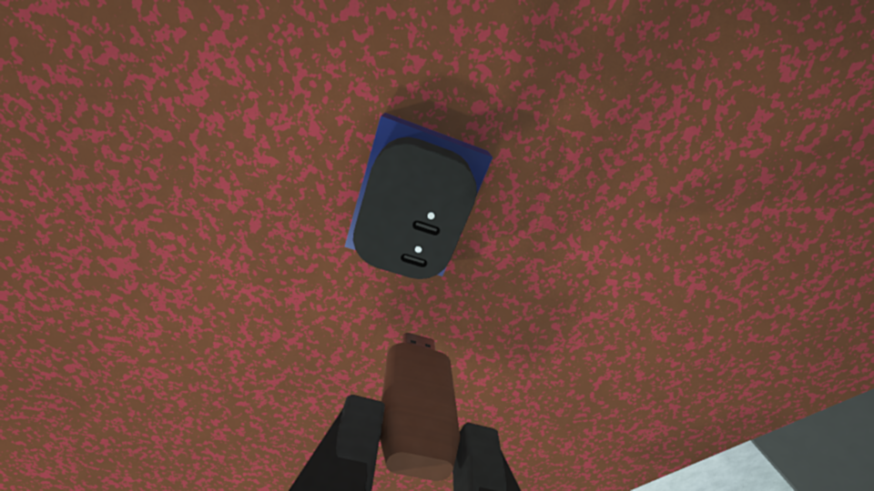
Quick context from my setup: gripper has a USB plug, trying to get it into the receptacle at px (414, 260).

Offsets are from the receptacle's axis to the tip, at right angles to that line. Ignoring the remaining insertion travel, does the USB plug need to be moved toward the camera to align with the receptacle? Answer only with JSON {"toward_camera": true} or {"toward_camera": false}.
{"toward_camera": true}
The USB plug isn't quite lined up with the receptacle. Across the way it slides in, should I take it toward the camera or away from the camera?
toward
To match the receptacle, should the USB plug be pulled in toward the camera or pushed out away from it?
Pulled in
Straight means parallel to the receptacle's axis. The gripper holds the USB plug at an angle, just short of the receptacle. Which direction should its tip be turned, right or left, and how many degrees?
Right, 1.9 degrees
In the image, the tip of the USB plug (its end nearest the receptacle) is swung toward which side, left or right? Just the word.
left
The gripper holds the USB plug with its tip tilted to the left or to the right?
The tip is tilted to the left.
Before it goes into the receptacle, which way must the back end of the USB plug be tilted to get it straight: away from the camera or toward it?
The back end must be tilted 3.3° away from the camera.
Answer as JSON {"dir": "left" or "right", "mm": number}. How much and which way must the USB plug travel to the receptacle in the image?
{"dir": "left", "mm": 3}
